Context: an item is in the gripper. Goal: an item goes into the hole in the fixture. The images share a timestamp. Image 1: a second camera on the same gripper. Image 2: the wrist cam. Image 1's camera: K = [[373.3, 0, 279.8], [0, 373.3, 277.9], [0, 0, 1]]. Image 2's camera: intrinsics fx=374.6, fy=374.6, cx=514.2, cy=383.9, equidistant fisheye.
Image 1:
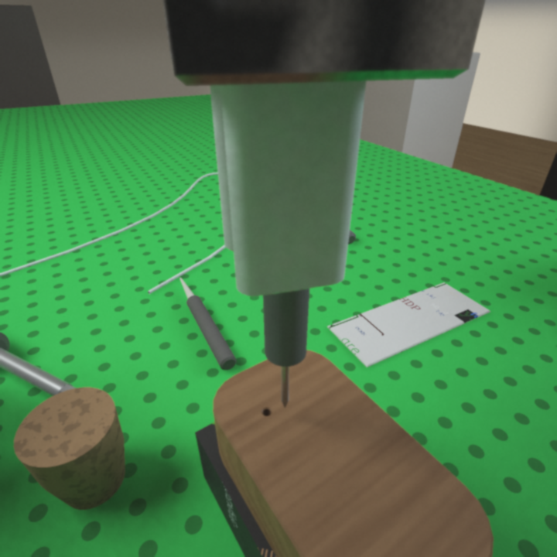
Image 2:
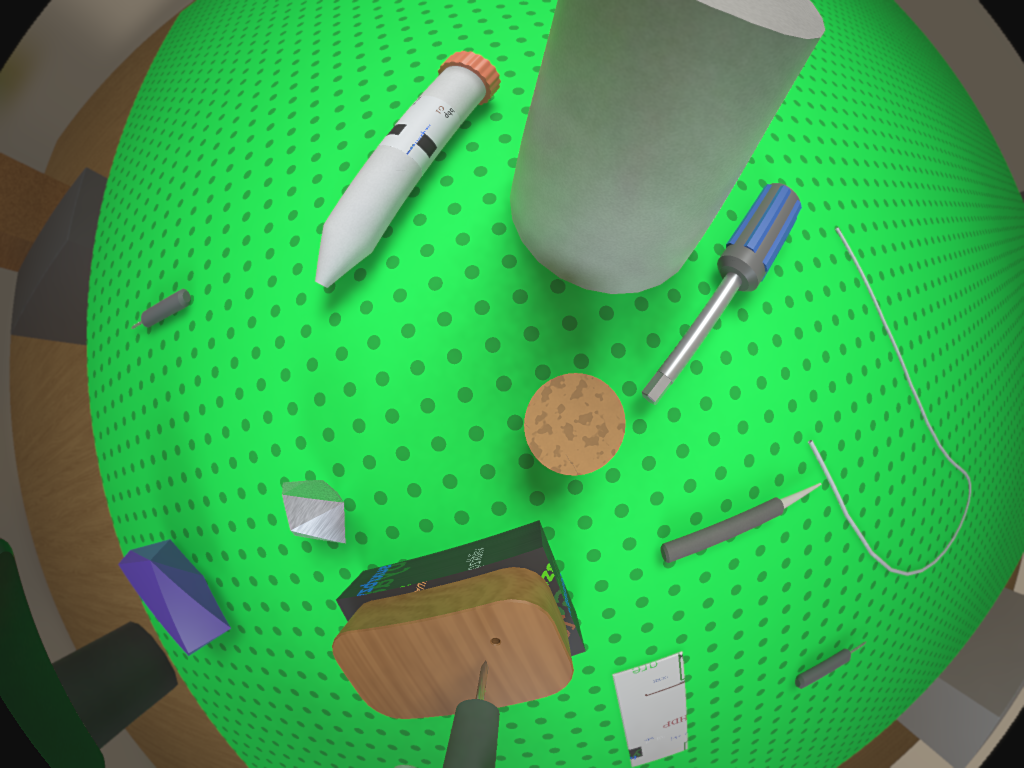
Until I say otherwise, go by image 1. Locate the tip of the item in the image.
[284, 407]

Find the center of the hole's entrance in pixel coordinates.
[266, 411]

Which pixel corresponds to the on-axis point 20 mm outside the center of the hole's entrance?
[265, 361]

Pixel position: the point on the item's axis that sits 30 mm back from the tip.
[285, 323]

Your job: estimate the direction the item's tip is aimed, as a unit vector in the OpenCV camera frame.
[0.00, 0.84, 0.55]

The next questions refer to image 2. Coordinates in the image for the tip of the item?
[485, 660]

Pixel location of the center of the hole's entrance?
[495, 641]

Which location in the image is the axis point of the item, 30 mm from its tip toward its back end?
[473, 738]

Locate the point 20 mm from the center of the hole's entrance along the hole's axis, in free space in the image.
[489, 687]

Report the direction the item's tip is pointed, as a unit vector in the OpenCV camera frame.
[0.02, 0.03, 1.00]

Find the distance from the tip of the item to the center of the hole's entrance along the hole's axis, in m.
0.004 m

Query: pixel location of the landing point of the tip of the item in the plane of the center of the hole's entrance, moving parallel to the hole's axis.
[486, 653]

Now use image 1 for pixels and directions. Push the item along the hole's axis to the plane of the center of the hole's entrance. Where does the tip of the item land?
[284, 416]

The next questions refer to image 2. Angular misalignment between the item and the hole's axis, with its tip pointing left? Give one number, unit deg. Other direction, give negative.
0

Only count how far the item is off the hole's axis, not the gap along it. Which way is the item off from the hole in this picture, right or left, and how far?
Left, 2 mm

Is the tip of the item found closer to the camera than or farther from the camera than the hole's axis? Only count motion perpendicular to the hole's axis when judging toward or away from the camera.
farther
